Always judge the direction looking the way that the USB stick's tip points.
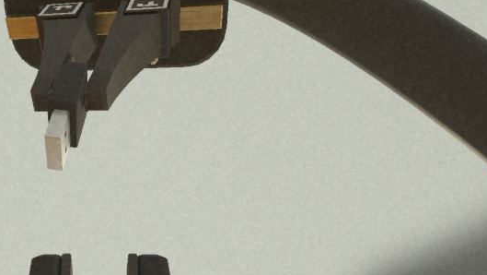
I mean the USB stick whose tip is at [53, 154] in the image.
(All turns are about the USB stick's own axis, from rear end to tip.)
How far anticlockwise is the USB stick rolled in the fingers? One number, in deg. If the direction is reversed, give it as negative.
9.3
